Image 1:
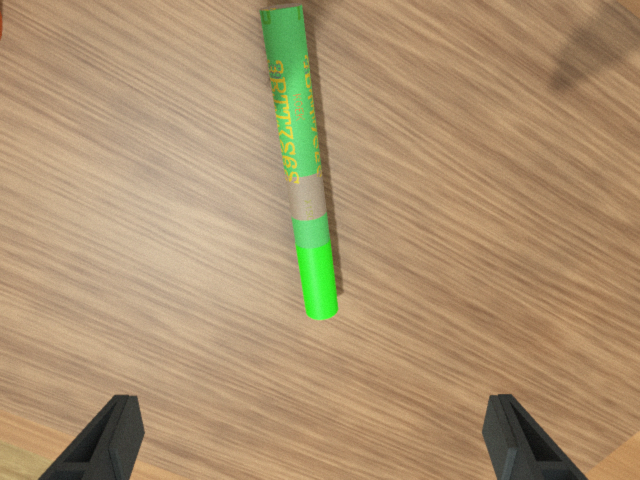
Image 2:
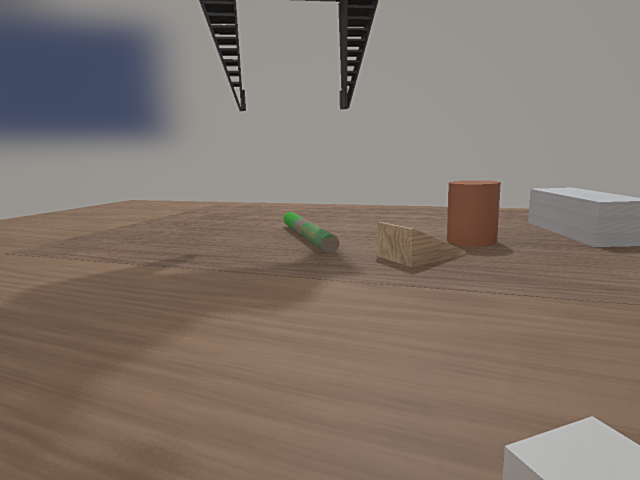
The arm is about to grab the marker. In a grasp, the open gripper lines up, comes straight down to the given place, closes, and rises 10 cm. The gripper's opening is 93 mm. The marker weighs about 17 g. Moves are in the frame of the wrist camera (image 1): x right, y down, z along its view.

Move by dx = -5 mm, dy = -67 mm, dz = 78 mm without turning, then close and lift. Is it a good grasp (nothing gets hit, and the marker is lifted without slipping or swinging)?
No
